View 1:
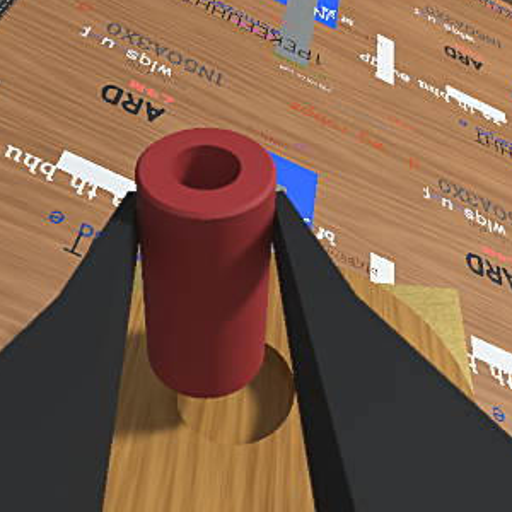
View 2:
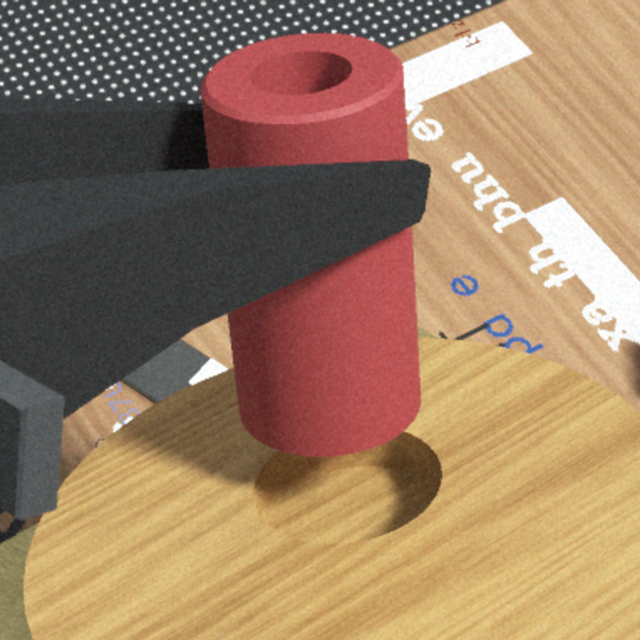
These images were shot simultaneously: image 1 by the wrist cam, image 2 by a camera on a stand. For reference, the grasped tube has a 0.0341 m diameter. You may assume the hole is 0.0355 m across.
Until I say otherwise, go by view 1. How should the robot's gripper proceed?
Tilt the grasped tube's rear end 3° left and 4° to the near side, pivoting on its tip. Move the grasped tube 7.7 mm right and 6.2 mm to the near side. Then guide it straight in.

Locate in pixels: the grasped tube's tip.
(205, 346)

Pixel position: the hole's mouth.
(234, 386)

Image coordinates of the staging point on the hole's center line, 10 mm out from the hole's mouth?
(233, 367)

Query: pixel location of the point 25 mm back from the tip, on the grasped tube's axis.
(205, 287)

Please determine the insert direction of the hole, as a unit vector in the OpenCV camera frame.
[0.04, 0.78, 0.62]

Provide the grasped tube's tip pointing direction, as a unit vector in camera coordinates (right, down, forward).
[0.00, 0.82, 0.57]

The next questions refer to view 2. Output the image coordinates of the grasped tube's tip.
(329, 402)

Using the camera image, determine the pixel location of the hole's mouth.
(346, 482)

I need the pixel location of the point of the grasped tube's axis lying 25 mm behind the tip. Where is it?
(319, 288)

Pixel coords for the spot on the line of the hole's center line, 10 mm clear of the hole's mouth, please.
(338, 439)

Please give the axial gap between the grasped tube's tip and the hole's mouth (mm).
11.5

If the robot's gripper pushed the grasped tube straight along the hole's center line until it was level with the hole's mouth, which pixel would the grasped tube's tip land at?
(338, 451)

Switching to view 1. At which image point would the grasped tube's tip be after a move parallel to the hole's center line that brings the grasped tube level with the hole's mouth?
(207, 369)

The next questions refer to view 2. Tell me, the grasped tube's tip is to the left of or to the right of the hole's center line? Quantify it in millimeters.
0.5 mm left
